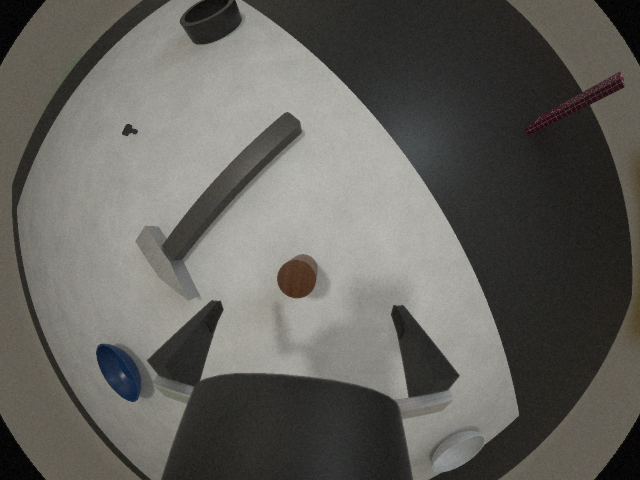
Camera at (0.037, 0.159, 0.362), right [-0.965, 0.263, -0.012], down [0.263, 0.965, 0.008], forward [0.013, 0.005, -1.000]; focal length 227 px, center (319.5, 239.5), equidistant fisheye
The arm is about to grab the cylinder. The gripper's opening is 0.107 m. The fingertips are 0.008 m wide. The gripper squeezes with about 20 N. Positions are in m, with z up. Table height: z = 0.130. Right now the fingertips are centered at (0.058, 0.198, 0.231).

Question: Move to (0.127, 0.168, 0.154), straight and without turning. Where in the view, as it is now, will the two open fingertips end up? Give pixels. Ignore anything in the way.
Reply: (190, 268) and (289, 273)

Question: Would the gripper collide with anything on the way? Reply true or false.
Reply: true
